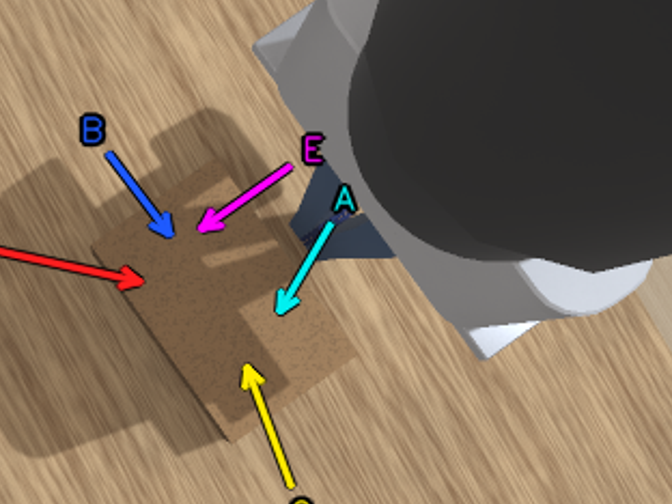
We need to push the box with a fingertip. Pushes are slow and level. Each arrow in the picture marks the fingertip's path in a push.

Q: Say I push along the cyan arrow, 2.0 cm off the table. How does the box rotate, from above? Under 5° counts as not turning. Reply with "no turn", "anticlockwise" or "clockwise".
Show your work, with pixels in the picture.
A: The push goes from (330, 224) to (280, 311).
In the picture, it goes mostly down.
The center of mass is at (219, 302).
The push's line passes right of the center of mass.
Pushing down, right of the center of mass, turns it clockwise.
Answer: clockwise
